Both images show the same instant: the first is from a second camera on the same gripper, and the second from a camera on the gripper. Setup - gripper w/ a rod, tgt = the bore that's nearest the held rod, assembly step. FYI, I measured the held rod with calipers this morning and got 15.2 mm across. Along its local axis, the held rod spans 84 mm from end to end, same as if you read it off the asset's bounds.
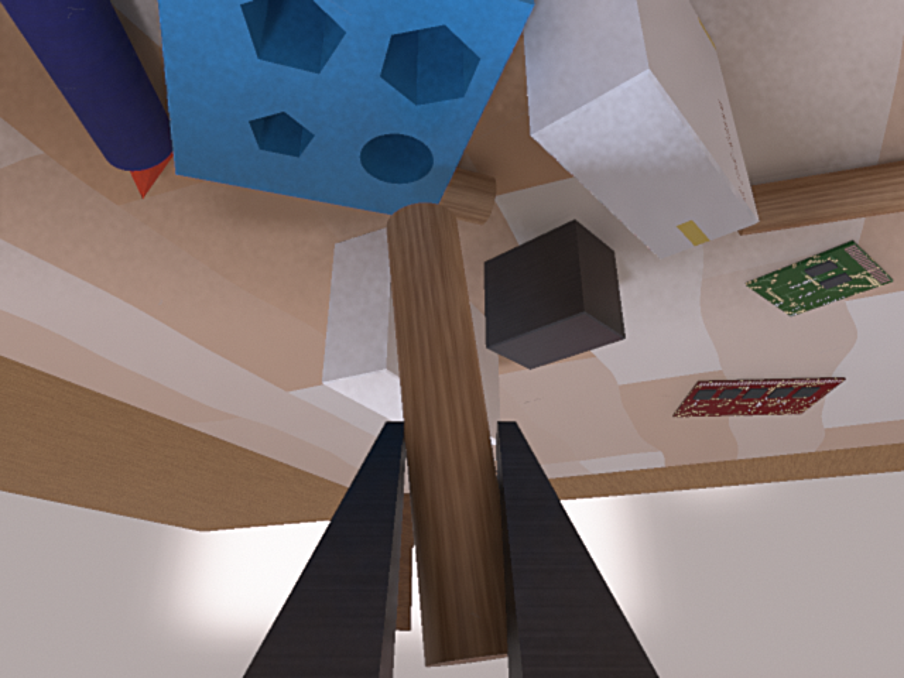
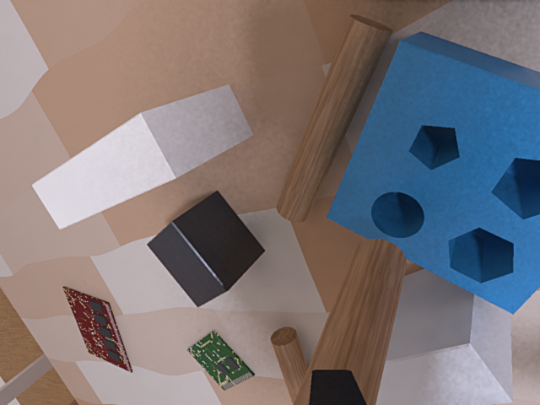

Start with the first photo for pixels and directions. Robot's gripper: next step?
Swing the rod's tail end 6° left and 4° away from the camera, pivoting on its tip. Move the rod 5.9 mm left. Then push it straight in.
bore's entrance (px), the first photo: (396, 160)
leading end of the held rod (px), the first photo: (421, 226)
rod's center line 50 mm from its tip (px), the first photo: (449, 449)
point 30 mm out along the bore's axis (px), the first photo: (391, 274)
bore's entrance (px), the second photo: (396, 215)
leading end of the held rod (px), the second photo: (379, 259)
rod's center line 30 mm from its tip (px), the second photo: (354, 341)
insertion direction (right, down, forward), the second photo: [0.47, -0.42, 0.78]
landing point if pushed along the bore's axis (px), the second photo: (392, 230)
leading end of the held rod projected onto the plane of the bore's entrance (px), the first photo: (423, 161)
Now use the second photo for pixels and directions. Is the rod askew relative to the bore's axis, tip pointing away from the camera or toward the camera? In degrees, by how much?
toward, 6°
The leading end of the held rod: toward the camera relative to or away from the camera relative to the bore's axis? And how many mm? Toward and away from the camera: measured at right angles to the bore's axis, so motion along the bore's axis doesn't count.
away, 5.9 mm
